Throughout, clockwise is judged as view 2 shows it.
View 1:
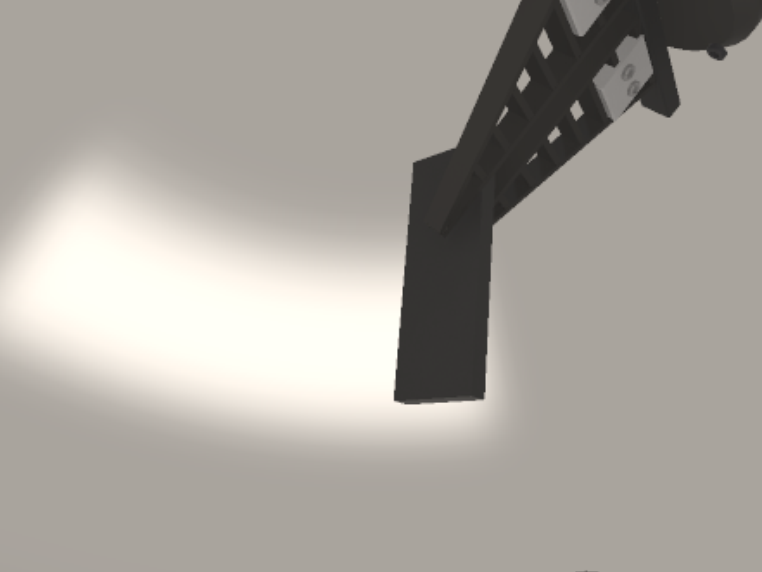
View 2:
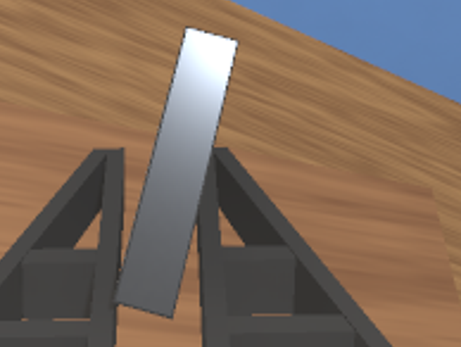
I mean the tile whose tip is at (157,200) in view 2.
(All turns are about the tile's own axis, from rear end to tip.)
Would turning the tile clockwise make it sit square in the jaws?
No
